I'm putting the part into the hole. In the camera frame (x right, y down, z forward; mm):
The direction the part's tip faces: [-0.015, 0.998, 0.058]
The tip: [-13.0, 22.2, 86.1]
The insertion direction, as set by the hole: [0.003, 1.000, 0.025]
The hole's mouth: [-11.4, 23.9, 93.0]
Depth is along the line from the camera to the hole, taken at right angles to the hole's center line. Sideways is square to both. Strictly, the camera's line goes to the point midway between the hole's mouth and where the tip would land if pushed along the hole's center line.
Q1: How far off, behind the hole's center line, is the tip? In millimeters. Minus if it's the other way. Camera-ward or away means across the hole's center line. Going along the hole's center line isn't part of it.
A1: -6.6

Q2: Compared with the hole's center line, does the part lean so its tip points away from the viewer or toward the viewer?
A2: away

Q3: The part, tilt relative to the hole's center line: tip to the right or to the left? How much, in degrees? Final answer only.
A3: left, 1°

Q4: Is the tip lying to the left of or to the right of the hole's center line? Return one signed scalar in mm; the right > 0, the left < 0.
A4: -2.5
